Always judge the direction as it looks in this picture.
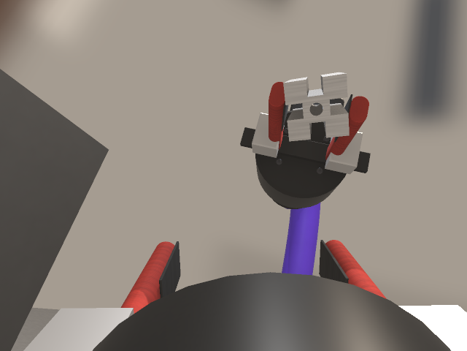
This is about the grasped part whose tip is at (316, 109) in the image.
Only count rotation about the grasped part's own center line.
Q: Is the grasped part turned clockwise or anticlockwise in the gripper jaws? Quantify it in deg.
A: anticlockwise, 18°
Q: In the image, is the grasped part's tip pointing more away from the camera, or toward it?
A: toward
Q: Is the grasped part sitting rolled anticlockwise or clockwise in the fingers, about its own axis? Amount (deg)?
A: anticlockwise, 18°
